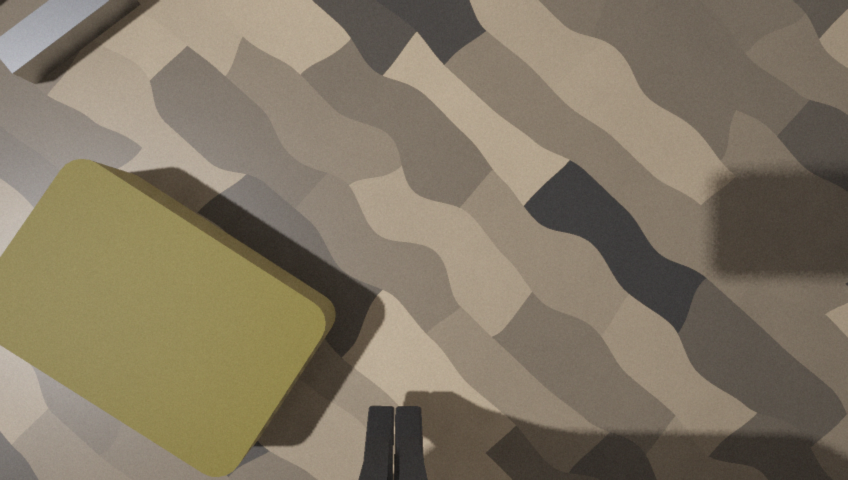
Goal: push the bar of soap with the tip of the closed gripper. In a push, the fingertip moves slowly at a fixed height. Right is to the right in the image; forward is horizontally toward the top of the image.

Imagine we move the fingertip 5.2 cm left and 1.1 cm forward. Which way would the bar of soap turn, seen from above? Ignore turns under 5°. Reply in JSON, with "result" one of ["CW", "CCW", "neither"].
{"result": "CW"}
